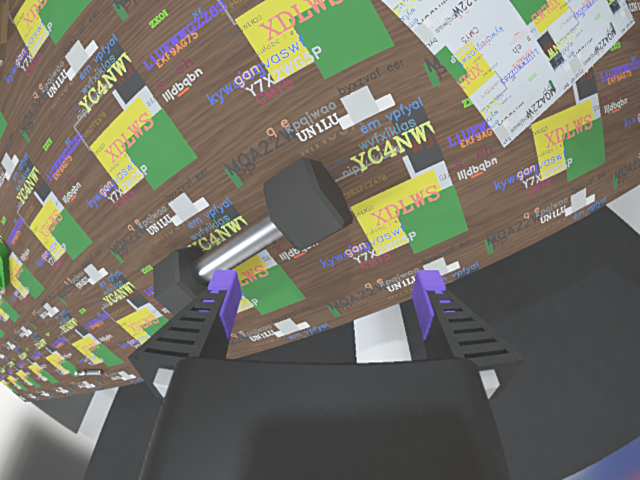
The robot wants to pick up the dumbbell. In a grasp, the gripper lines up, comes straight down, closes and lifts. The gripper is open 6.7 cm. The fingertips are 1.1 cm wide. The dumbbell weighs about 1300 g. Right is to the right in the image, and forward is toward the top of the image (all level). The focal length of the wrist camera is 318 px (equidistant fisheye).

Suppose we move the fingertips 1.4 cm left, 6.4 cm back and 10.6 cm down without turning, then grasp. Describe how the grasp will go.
A finger hits the dumbbell on the way in.
